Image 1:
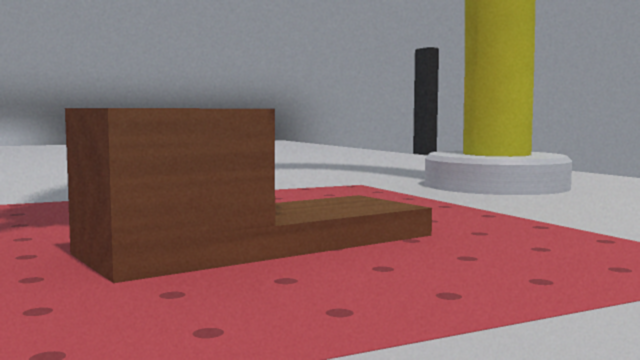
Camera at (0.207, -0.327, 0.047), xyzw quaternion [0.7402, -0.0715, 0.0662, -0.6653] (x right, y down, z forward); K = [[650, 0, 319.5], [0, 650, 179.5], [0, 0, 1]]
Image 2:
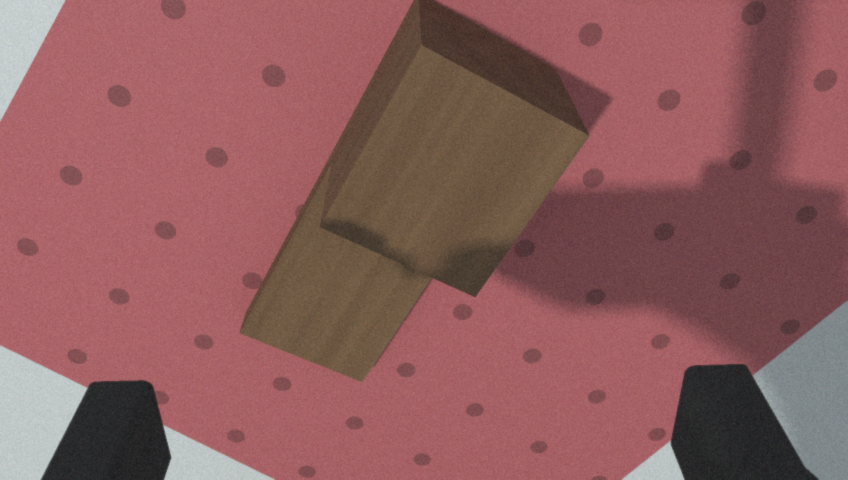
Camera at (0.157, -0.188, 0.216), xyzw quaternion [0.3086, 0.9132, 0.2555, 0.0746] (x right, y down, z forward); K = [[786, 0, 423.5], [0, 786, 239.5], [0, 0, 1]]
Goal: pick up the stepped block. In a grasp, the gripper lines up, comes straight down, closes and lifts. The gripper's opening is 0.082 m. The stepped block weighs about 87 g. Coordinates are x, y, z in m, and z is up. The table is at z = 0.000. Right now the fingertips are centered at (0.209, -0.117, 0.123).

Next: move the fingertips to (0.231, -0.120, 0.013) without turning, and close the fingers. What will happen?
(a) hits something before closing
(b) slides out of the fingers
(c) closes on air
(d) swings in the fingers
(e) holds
a

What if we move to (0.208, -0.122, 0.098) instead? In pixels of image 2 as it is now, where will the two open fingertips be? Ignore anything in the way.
(180, 305) and (627, 293)
